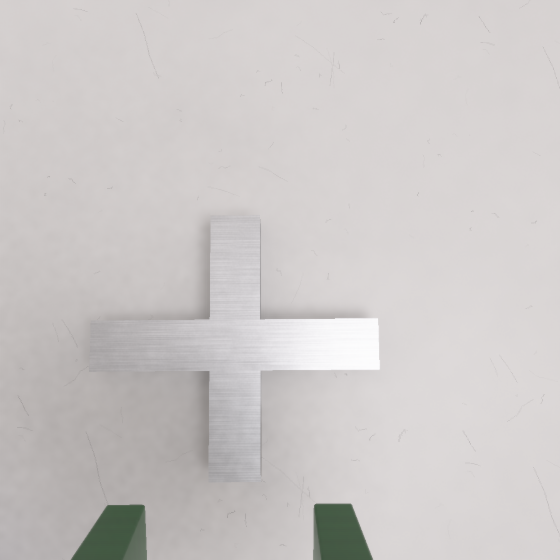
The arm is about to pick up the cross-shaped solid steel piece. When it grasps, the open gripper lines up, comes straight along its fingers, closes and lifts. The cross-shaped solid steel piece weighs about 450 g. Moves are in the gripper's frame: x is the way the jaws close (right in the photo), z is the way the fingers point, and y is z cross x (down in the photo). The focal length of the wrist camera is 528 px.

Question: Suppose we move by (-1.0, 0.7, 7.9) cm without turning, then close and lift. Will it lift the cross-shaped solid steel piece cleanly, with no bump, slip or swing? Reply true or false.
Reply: true

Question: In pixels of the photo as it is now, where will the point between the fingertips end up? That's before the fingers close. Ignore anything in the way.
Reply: (219, 425)
